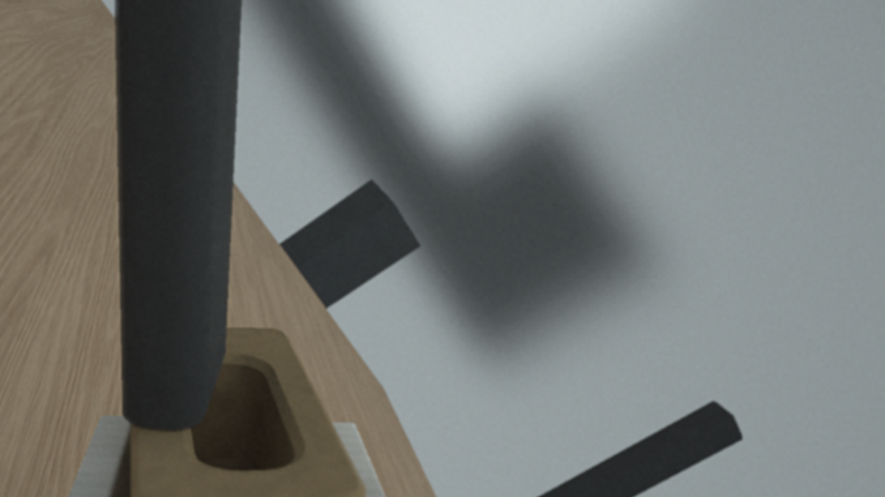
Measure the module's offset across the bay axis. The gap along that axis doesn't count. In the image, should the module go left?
No

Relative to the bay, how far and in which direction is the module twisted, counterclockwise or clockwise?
It's twisted 13.9° clockwise.

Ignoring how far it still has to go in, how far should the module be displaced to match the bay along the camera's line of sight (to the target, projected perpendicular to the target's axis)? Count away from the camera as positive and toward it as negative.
-5.6 mm

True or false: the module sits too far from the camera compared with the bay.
True

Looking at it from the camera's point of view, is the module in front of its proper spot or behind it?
behind
